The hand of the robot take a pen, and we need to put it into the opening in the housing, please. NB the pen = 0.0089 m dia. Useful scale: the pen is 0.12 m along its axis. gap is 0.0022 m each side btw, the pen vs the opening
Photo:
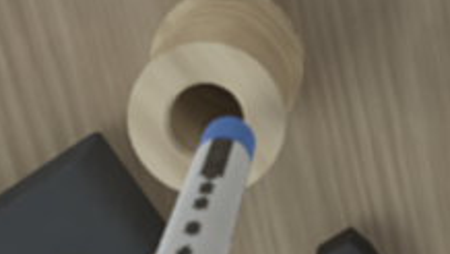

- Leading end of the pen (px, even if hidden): [229, 141]
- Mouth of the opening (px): [206, 120]
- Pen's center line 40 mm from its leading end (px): [201, 229]
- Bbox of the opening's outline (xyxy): [168, 83, 244, 157]
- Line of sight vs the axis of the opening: 16.0°
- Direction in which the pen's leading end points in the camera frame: [0.08, -0.40, 0.91]
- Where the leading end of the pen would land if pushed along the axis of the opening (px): [233, 127]
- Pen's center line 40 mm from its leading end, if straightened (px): [206, 220]
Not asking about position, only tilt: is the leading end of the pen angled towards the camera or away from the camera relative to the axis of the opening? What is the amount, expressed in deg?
Towards, 2.1°
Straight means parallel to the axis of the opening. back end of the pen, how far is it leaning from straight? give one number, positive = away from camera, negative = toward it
+2.1°
